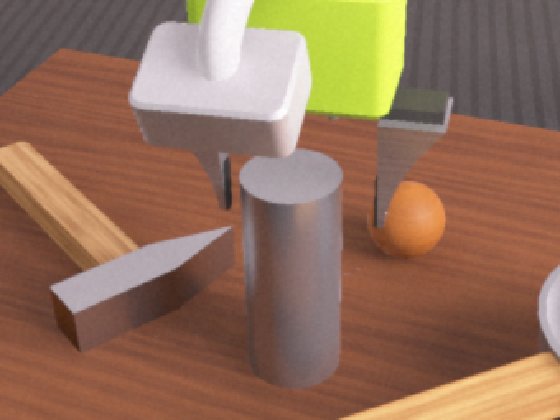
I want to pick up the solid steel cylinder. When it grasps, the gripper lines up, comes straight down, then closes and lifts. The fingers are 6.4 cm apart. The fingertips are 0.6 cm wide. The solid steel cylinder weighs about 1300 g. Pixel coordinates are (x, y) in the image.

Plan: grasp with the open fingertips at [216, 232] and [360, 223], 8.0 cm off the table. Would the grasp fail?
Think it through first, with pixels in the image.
Way in: clear.
The fingers overlap it by 2.5 cm from their tips.
Width at the pads: 4.4 cm
Once gripped, the pads press on it about 5° from head-on.
Weight: about 1300 g
Center of mass: [292, 271], 0.4 cm horizontally from the middle of where it's gripped
The pads can hold that.
Answer: No
